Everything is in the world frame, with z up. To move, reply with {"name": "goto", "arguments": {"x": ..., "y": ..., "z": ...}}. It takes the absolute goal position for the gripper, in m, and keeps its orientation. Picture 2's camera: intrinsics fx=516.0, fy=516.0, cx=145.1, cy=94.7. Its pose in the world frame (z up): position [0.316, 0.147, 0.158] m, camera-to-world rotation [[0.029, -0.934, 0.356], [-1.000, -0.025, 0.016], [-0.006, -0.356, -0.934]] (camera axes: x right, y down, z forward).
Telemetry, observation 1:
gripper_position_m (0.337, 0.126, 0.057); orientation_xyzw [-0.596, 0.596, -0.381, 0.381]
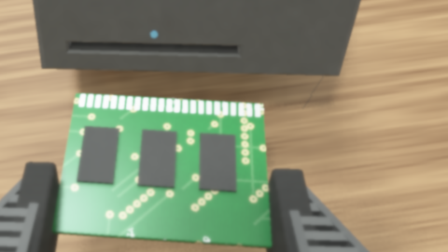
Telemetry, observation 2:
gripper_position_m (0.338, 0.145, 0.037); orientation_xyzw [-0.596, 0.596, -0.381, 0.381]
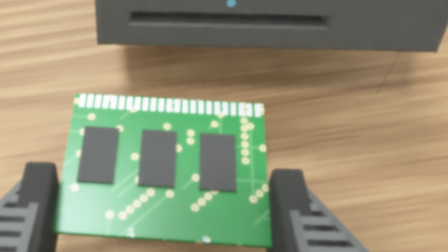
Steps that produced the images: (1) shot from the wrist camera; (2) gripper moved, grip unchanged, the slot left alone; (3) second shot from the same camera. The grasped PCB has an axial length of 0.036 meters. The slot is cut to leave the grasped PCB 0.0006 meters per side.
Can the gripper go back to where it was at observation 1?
{"name": "goto", "arguments": {"x": 0.337, "y": 0.126, "z": 0.057}}
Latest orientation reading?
[-0.596, 0.596, -0.381, 0.381]
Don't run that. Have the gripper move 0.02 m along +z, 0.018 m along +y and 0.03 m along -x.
{"name": "goto", "arguments": {"x": 0.308, "y": 0.163, "z": 0.057}}
